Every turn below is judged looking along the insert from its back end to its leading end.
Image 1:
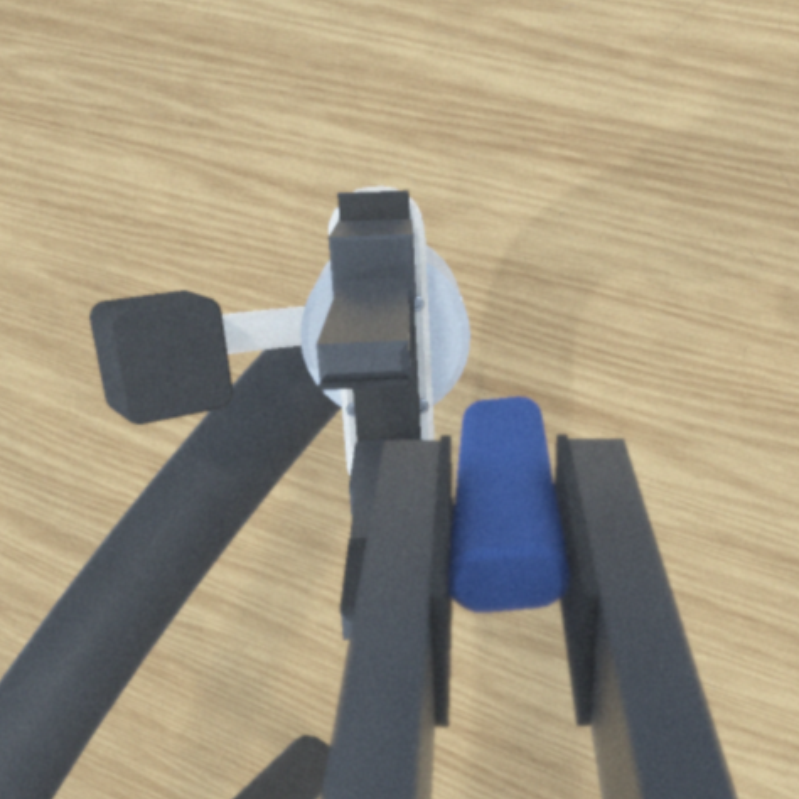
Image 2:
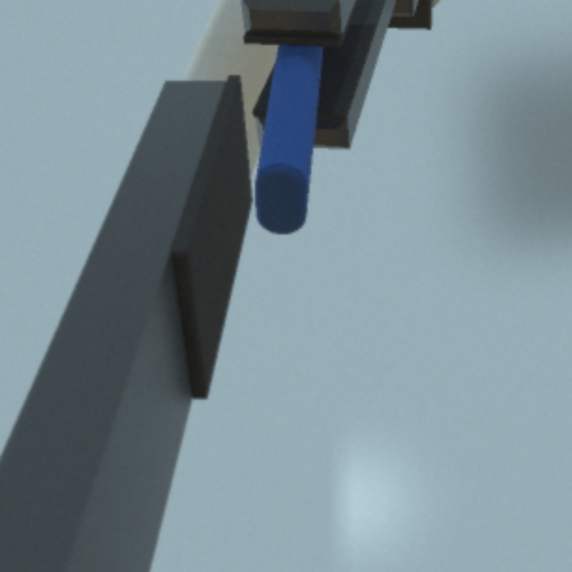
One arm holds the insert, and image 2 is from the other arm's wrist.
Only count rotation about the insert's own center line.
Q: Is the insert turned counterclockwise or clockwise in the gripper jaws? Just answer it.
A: counterclockwise
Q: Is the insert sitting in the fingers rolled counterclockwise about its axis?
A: yes
